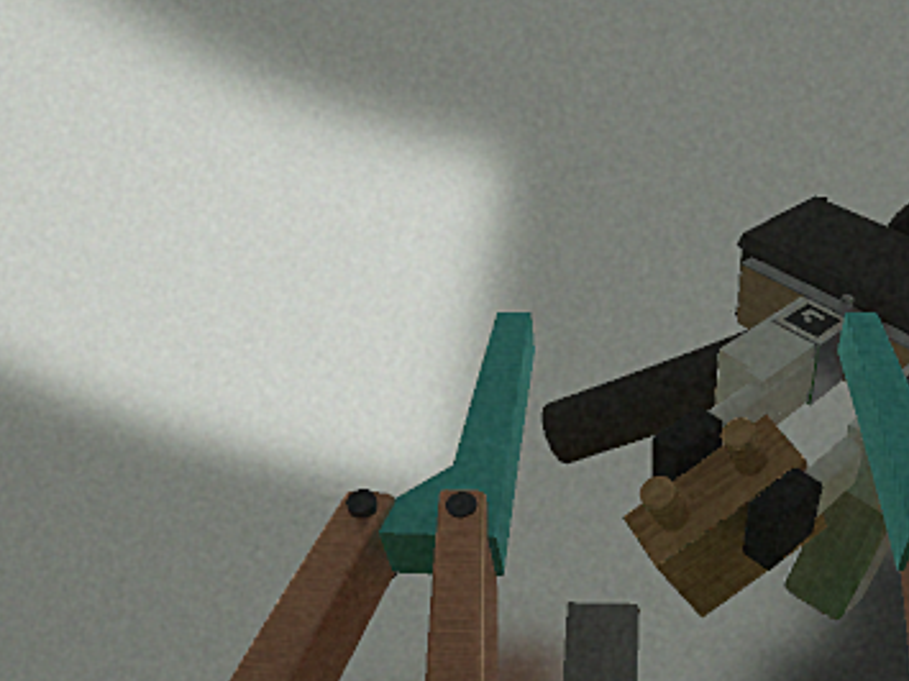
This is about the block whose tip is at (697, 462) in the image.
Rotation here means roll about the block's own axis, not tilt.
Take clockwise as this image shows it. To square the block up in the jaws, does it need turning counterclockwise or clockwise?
counterclockwise
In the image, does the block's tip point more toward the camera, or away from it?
toward
